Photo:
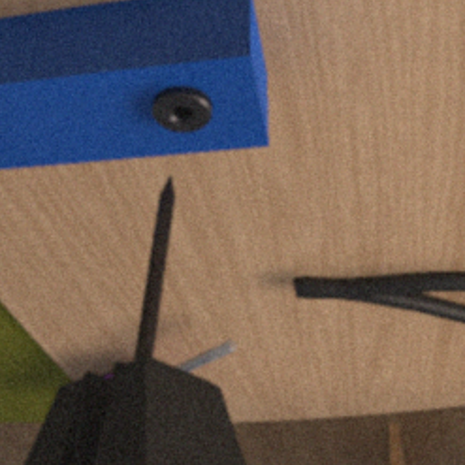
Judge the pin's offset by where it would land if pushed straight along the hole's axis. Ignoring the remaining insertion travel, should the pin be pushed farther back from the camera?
Yes.
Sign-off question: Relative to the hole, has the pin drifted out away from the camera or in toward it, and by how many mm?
In toward the camera, 1 mm
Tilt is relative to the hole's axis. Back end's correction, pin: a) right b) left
a
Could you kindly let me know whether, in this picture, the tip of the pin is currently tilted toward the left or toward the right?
The tip is tilted toward the right.
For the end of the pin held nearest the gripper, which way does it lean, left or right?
left
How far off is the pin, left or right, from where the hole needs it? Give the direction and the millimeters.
1 mm left
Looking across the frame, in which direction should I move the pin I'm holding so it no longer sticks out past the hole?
To the right.
